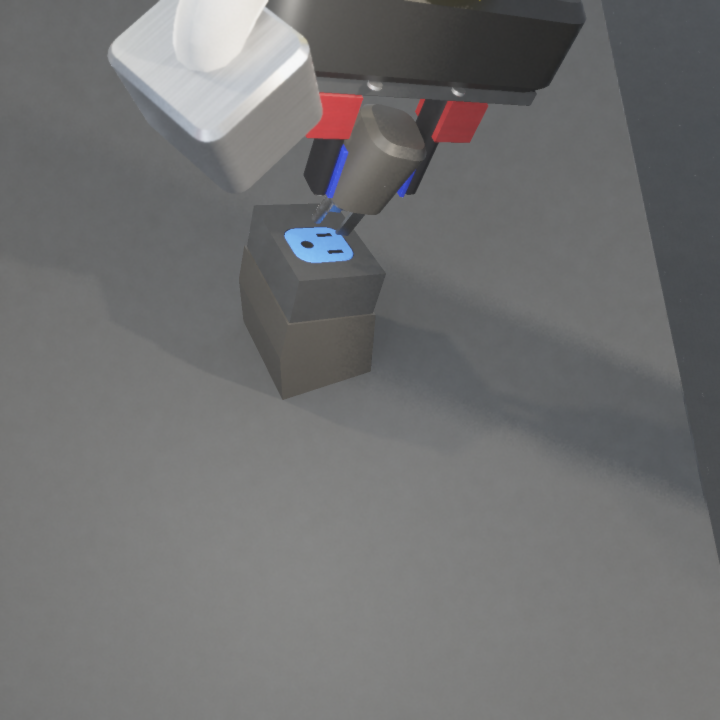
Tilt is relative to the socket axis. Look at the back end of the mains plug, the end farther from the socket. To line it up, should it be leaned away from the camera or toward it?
Away
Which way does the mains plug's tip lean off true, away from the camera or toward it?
Away
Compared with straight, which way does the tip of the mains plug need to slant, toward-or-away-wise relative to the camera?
Toward the camera
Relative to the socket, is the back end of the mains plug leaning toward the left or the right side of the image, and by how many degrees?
Toward the right side, 18 degrees
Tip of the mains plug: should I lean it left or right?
Right.
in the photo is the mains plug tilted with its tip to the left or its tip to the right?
left
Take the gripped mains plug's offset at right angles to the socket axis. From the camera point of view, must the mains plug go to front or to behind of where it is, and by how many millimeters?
To behind, 1.5 mm
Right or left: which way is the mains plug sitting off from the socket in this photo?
right
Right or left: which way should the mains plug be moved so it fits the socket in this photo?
left
